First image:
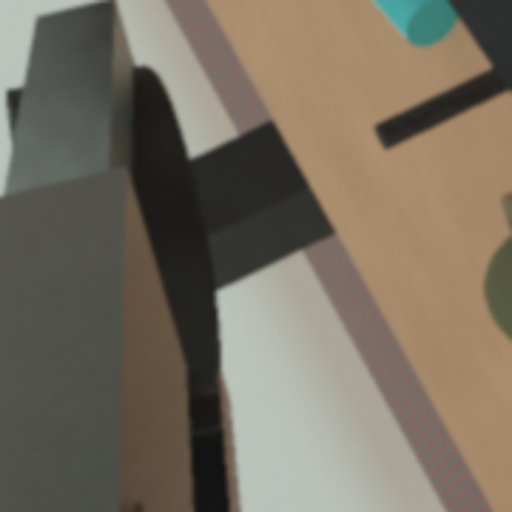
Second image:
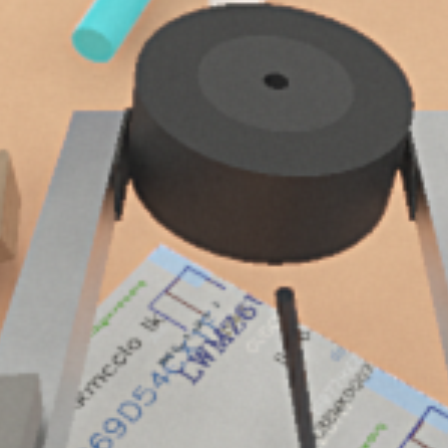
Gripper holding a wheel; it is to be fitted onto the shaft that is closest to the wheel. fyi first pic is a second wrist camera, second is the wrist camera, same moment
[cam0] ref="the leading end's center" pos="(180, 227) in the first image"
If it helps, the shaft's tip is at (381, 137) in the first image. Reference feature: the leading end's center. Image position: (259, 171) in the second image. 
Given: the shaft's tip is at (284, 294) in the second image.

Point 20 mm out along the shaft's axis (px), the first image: (241, 205)
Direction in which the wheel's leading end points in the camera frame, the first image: [0.97, -0.19, 0.13]
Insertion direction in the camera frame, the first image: [0.90, -0.43, 0.11]
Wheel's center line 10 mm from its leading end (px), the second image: (268, 124)
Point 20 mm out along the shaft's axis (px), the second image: (273, 220)
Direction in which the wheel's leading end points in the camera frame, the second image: [-0.15, 0.79, 0.60]
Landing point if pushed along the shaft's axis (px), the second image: (276, 276)
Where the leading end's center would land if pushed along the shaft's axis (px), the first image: (371, 135)

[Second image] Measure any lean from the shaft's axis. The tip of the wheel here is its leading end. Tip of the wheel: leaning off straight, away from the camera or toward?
Toward

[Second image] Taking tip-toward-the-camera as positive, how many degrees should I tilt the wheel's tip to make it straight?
-3 degrees

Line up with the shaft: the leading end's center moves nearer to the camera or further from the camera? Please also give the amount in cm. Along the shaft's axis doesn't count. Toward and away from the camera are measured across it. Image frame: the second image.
Nearer, 0.4 cm

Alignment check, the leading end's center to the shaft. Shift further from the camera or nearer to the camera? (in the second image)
Nearer

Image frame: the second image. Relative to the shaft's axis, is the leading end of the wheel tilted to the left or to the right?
Left

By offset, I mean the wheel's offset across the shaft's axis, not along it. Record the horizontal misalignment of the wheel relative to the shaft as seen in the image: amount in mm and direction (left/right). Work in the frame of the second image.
1 mm left

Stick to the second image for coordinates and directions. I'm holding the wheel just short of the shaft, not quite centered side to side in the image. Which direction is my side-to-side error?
Leftward.
